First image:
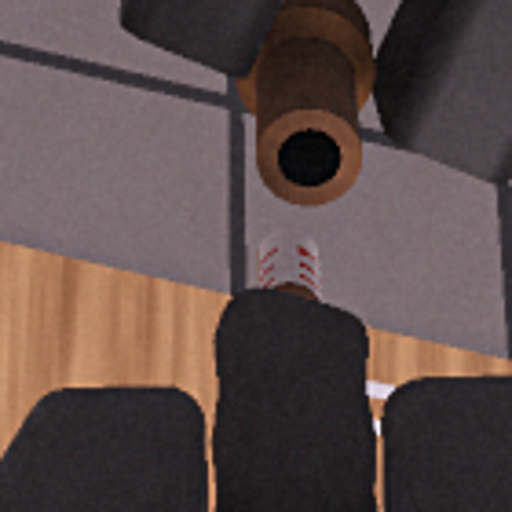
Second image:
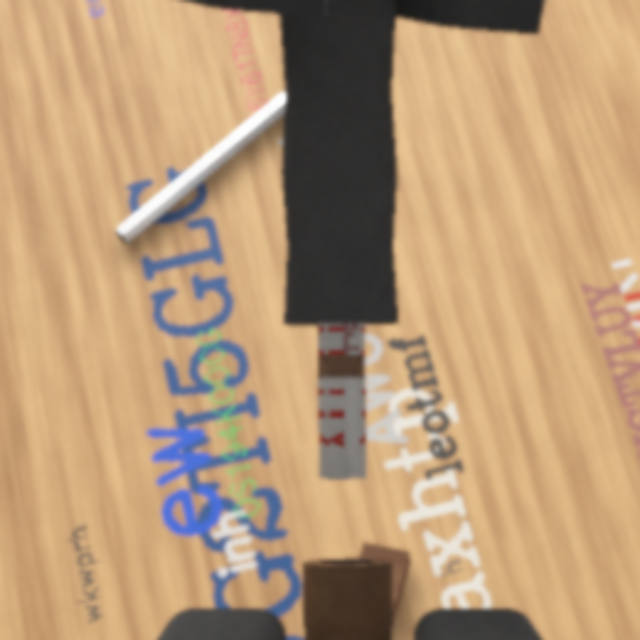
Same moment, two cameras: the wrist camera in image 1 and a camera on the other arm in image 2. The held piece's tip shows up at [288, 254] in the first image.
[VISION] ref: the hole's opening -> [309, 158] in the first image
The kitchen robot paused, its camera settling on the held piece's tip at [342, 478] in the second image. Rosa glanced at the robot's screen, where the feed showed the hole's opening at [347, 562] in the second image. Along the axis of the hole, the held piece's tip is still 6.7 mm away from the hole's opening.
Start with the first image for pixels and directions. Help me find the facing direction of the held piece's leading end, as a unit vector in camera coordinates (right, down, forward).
[0.01, -0.42, 0.91]
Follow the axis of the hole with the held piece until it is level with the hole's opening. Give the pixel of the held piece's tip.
[287, 213]
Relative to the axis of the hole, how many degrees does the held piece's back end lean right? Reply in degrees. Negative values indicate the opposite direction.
0
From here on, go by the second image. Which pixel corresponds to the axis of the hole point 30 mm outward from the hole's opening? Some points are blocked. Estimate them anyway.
[343, 194]
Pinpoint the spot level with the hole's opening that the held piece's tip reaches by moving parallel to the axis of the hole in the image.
[343, 557]
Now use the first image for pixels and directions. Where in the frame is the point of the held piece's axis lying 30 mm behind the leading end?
[295, 477]
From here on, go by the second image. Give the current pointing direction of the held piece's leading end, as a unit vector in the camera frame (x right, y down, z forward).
[0.01, 1.00, 0.05]
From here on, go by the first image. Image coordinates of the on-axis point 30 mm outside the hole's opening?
[319, 359]
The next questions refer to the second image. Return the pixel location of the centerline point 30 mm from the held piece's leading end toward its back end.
[338, 119]
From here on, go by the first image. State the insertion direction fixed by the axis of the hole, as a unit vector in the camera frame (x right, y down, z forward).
[0.01, -0.42, 0.91]
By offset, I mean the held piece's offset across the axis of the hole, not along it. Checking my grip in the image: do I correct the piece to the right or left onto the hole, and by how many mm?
Right, 1.7 mm
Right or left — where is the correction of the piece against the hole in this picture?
Right
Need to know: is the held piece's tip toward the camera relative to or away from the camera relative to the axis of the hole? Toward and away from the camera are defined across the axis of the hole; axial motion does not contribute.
Away
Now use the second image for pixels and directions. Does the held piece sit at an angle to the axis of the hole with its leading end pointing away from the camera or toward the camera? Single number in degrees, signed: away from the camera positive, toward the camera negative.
0
